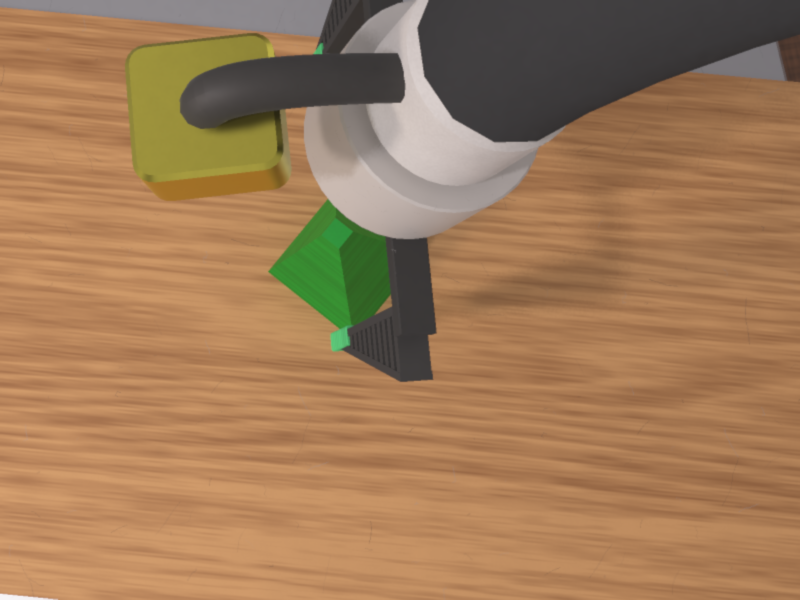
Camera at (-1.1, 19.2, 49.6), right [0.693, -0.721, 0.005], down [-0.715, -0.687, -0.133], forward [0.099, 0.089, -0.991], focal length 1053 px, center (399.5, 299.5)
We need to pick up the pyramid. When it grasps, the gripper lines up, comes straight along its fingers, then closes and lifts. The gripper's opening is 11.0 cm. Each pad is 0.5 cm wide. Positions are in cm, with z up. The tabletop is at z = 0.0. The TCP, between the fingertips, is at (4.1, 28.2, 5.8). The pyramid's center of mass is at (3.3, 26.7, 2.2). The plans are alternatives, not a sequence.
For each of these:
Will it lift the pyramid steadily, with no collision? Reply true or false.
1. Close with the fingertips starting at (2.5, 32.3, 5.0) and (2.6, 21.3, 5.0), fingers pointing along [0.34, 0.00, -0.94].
true
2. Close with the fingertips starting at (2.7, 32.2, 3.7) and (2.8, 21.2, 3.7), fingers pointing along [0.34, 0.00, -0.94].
true
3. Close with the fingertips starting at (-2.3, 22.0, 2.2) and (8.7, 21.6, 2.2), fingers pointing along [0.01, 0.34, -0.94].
false
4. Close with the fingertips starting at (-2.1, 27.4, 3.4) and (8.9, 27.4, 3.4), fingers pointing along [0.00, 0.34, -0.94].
true
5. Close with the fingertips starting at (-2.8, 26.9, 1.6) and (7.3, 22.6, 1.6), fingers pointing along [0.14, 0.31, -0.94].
false
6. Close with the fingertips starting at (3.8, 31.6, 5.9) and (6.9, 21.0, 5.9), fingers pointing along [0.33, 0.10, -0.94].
false
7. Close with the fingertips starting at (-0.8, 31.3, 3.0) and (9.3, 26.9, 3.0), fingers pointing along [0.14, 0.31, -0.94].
false
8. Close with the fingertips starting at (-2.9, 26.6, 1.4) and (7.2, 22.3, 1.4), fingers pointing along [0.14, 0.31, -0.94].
false
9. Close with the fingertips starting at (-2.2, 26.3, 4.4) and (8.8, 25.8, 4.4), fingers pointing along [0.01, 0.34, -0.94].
true
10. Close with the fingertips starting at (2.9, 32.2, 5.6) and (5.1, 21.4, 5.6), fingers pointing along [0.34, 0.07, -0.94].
true
